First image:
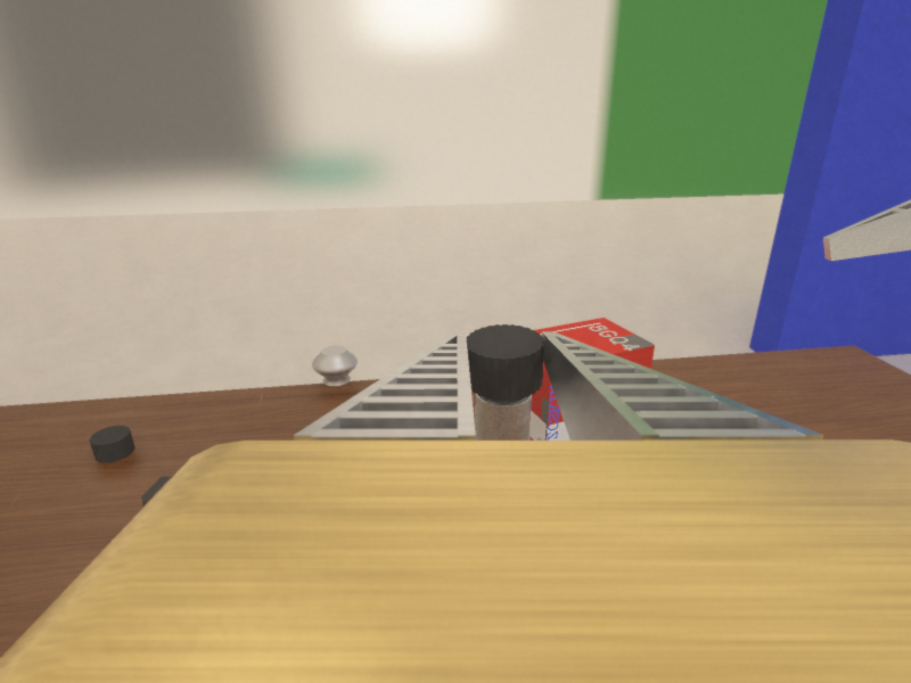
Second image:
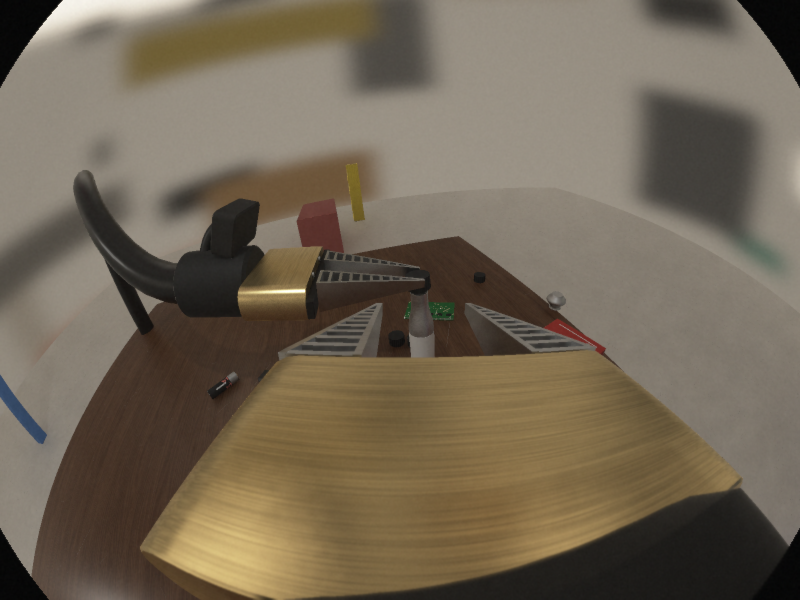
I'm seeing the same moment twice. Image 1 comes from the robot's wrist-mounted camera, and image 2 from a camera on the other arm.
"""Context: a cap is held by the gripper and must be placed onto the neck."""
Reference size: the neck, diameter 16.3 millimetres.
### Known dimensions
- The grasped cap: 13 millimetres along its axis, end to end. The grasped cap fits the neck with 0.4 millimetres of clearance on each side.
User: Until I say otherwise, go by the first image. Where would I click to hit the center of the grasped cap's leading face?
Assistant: (504, 380)
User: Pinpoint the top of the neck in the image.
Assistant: (503, 391)
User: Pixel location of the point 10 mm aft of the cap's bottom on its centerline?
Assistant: (504, 350)
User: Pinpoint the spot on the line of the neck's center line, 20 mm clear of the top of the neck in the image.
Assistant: (505, 328)
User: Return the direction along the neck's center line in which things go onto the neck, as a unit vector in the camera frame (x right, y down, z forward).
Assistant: [0.01, 0.91, 0.40]
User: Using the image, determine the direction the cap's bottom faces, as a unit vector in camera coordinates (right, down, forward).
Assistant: [0.04, 0.90, 0.44]
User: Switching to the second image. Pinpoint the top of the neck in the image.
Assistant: (418, 291)
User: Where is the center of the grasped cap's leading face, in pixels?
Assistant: (418, 287)
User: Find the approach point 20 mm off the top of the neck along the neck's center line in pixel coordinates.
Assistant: (417, 271)
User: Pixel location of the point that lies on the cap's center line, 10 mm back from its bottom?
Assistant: (417, 277)
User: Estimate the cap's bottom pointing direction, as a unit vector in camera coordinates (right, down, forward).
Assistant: [0.14, 0.85, 0.51]
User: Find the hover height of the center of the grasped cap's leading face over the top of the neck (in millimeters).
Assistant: 3.6 mm
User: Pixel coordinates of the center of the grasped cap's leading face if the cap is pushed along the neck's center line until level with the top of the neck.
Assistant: (419, 291)
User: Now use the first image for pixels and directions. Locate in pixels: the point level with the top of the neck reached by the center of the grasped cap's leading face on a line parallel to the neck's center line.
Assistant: (504, 391)
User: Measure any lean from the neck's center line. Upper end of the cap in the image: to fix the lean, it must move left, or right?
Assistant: right
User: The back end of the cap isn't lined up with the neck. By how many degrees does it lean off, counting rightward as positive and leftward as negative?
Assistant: -2°
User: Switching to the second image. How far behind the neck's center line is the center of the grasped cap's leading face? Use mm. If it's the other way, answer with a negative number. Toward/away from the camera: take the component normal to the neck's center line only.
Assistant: -0.1
